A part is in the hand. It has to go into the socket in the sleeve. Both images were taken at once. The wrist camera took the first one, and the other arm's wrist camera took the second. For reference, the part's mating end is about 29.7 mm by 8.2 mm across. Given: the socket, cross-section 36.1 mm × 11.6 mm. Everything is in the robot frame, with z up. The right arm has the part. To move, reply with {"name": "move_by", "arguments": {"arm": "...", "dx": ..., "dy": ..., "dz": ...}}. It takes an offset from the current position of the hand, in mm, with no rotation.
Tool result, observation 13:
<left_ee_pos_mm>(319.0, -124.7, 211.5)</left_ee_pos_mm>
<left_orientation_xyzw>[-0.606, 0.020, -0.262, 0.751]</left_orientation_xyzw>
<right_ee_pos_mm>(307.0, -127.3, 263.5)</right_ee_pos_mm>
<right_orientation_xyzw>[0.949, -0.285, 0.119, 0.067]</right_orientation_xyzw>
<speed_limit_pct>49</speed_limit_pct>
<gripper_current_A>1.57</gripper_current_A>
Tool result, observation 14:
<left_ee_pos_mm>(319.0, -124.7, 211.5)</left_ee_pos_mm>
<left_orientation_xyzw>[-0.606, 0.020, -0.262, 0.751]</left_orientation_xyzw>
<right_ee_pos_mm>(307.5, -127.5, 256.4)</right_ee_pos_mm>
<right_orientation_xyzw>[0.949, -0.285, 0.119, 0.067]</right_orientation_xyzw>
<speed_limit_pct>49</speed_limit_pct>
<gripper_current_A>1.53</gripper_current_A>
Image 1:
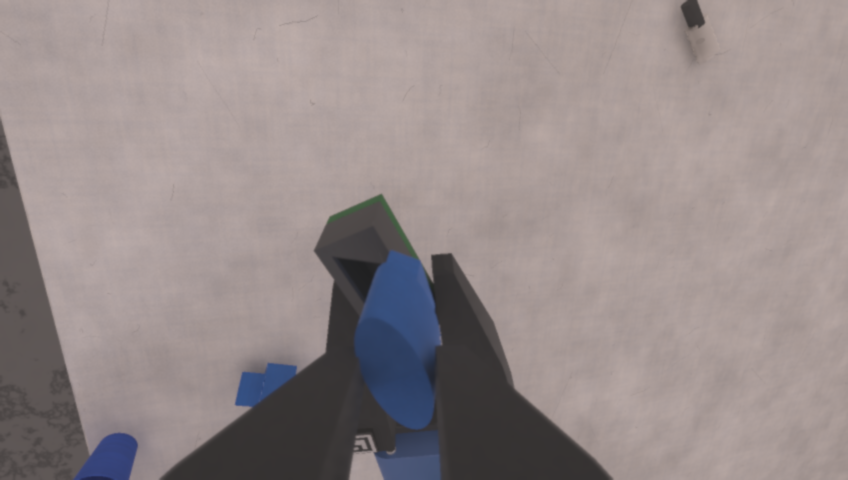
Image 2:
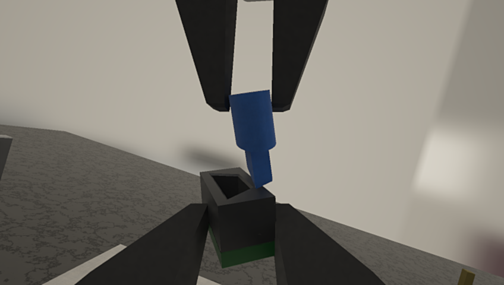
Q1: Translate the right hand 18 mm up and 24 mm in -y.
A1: {"name": "move_by", "arguments": {"arm": "right", "dx": 0.0, "dy": -24.0, "dz": 18.0}}
